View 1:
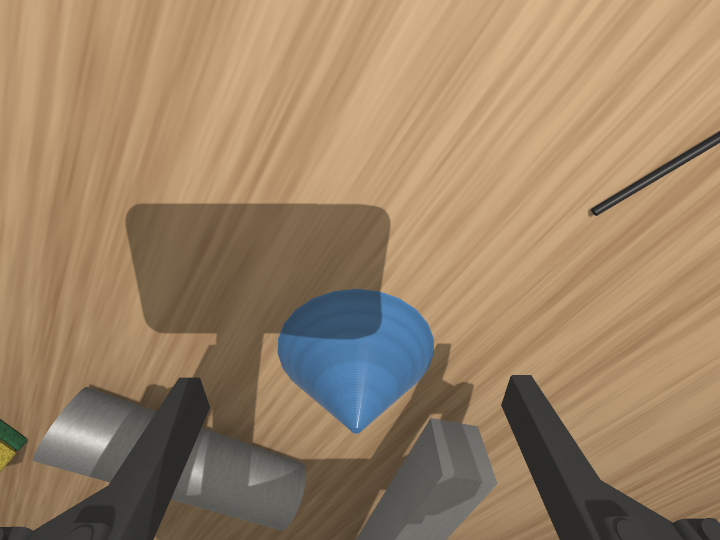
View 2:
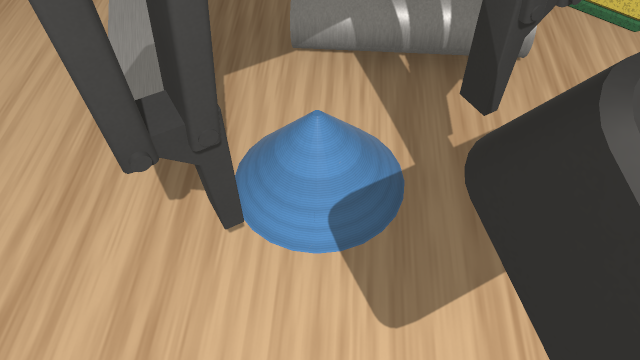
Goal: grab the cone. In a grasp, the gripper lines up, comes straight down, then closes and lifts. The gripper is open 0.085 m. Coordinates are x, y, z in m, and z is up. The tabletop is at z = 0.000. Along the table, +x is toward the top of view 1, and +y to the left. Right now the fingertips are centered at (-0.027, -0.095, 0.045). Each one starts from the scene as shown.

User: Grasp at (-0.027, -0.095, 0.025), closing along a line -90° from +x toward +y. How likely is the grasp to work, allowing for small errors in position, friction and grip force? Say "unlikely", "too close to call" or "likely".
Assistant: unlikely

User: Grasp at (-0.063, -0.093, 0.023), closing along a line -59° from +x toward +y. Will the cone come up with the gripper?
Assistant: No.

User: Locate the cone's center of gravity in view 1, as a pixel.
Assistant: (356, 370)

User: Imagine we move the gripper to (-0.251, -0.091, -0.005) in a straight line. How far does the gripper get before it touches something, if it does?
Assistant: About 0.076 m
